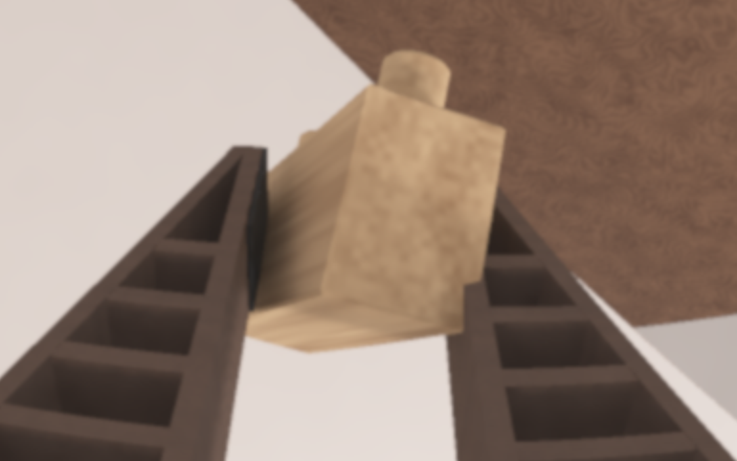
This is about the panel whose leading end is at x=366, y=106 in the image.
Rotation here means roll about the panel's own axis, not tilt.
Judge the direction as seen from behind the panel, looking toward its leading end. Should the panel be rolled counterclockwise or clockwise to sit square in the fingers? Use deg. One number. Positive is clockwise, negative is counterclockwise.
-19

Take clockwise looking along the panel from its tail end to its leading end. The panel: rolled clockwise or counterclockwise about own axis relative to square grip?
Clockwise

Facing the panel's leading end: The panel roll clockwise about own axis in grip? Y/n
No
